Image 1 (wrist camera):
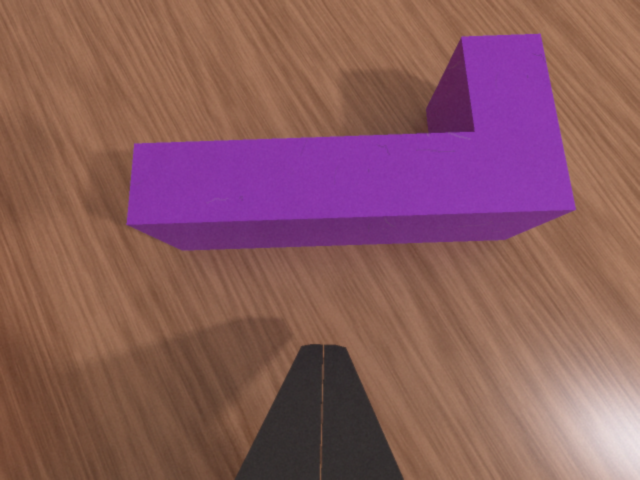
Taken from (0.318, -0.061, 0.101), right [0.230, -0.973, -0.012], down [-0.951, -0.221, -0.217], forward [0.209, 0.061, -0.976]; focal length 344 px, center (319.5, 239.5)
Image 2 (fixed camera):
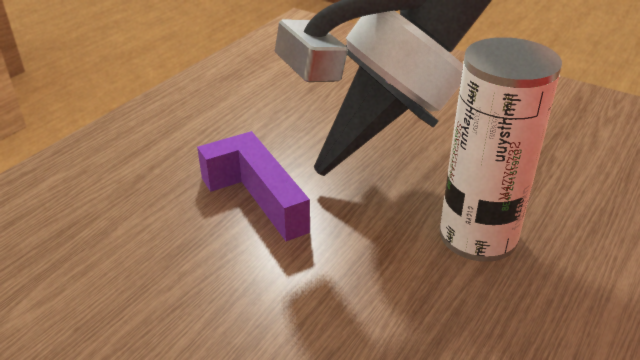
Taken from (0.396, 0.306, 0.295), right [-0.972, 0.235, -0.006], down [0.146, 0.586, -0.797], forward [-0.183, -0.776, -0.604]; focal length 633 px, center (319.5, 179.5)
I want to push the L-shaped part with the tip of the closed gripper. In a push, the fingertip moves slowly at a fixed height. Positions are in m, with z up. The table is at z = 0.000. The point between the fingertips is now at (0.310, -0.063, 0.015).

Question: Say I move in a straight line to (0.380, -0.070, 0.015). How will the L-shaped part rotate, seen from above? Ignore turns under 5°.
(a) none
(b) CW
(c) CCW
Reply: a

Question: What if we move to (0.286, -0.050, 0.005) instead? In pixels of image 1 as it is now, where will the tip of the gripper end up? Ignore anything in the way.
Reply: (251, 431)
